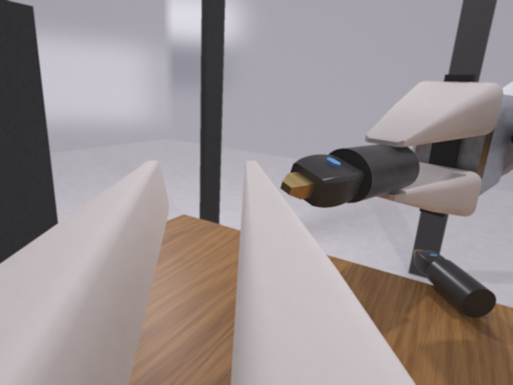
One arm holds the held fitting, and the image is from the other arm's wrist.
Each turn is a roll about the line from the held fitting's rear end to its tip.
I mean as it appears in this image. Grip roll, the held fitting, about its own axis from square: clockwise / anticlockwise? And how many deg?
clockwise, 16 deg

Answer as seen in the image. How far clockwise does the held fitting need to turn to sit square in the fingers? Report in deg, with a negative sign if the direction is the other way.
-16

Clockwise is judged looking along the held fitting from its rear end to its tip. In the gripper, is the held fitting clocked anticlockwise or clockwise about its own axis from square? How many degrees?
anticlockwise, 16 deg

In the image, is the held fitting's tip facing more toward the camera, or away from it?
toward
